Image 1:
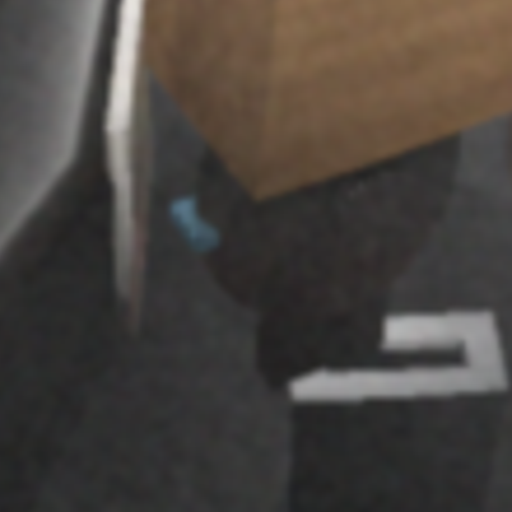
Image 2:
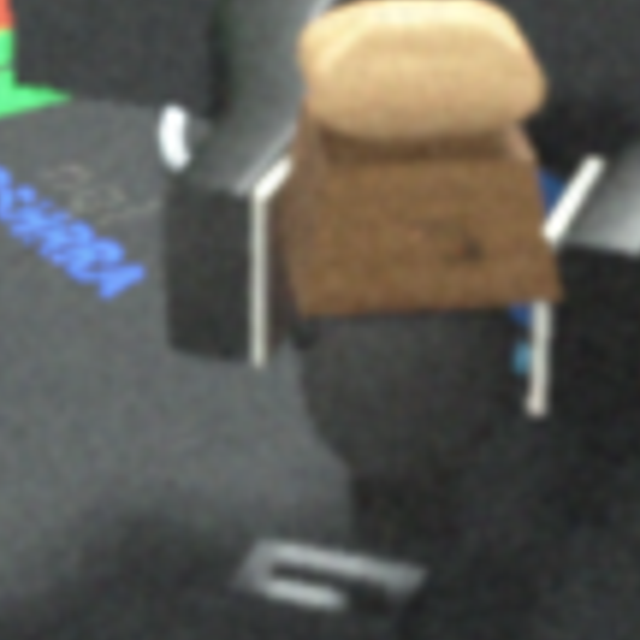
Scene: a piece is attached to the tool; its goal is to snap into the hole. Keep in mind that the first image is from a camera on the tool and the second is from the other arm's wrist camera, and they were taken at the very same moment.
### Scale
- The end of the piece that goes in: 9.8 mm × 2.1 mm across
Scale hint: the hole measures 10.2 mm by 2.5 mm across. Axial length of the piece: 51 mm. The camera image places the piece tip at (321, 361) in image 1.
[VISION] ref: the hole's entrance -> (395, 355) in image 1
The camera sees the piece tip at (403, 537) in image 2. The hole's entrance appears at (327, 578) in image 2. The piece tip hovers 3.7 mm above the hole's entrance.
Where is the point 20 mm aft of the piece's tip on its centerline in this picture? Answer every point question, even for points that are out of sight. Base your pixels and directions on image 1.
(331, 165)
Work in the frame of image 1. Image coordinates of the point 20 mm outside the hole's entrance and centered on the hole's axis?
(412, 169)
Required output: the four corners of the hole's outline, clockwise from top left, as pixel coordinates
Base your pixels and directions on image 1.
(330, 347), (457, 341), (462, 363), (331, 369)
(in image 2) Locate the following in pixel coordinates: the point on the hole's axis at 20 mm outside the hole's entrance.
(329, 391)
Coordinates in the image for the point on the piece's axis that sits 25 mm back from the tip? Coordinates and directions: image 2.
(410, 297)
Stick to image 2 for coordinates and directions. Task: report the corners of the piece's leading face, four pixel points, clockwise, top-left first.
(352, 534), (449, 528), (453, 540), (355, 546)
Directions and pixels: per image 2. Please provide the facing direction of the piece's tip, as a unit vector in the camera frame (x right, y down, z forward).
[0.00, 0.86, 0.51]
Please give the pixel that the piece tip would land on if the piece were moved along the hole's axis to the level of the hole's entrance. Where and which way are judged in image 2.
(401, 570)
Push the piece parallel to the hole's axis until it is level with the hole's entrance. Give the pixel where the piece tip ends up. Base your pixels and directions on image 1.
(319, 392)
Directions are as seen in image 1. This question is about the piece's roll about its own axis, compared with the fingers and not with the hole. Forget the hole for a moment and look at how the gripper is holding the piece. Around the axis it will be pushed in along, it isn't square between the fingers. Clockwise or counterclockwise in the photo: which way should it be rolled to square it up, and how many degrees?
clockwise, 26.5 degrees
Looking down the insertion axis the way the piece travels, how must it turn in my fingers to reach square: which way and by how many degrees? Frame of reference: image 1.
Clockwise, 26.5 degrees
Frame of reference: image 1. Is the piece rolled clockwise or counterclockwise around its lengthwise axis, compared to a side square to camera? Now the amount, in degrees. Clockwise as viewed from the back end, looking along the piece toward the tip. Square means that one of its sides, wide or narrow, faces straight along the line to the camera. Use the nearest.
31.5° counterclockwise
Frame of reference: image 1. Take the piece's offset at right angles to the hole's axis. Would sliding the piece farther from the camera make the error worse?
No
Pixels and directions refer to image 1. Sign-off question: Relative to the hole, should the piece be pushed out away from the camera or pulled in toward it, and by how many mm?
Out away from the camera, 4.5 mm
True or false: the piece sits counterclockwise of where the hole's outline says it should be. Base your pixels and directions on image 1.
True.
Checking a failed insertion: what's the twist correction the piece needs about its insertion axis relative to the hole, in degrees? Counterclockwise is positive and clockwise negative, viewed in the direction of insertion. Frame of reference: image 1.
-26.5°
